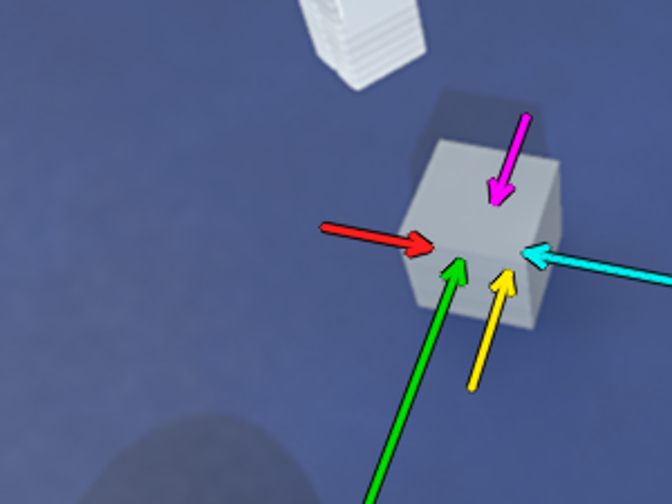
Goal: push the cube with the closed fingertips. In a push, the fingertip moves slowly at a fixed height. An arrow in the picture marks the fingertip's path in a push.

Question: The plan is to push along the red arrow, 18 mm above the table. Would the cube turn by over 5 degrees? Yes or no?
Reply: Yes
